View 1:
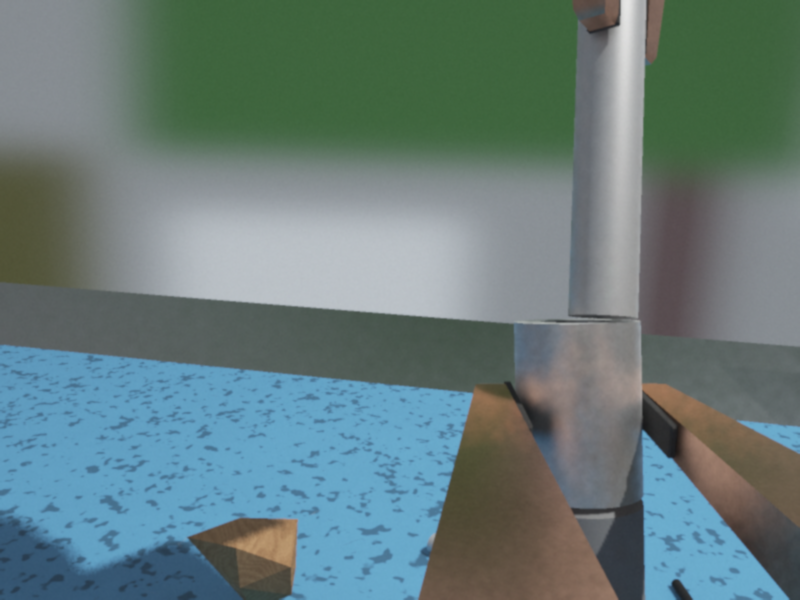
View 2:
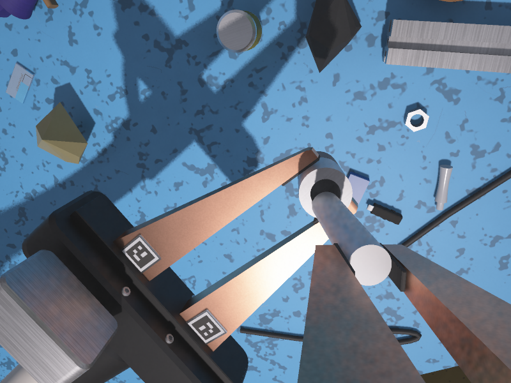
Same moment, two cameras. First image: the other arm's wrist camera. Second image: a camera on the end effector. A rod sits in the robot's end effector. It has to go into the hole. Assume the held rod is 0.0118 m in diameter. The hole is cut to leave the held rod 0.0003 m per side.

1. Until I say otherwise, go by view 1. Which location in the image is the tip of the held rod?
[602, 317]
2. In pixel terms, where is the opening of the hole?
[575, 321]
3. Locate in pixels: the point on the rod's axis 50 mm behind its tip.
[610, 42]
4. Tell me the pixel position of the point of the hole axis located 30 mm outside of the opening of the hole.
[572, 154]
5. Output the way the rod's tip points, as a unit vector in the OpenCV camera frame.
[-0.05, 1.00, -0.08]
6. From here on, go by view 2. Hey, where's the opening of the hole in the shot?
[325, 193]
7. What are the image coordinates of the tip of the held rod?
[326, 205]
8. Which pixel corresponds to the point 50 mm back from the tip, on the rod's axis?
[357, 248]
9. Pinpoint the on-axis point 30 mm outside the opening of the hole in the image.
[332, 213]
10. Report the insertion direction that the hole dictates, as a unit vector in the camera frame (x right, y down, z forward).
[0.09, -0.21, 0.97]
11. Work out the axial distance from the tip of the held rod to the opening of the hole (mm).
0.8 mm
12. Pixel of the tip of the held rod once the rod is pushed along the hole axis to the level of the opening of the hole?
[325, 205]
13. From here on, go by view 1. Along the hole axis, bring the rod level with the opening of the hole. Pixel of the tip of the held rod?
[602, 321]
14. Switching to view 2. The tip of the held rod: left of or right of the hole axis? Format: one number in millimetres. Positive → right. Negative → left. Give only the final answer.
+0.4
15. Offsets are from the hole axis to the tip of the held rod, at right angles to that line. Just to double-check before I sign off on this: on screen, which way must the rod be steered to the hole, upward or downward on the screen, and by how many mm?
Upward, 4.8 mm
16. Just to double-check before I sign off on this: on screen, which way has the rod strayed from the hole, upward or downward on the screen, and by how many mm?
Downward, 4.8 mm
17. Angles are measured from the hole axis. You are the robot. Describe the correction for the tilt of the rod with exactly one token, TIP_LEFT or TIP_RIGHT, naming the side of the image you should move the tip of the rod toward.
TIP_RIGHT
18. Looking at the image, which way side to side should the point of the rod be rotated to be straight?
Right
